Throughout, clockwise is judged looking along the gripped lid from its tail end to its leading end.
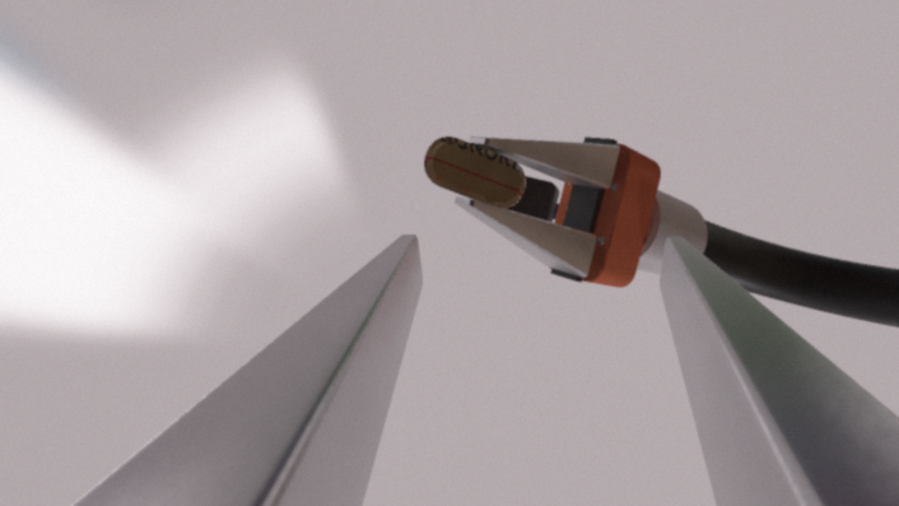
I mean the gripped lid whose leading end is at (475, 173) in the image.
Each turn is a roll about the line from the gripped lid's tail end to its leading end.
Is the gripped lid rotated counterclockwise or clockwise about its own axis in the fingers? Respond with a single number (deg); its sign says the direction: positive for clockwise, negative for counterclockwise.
-7

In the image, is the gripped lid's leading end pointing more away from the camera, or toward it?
toward
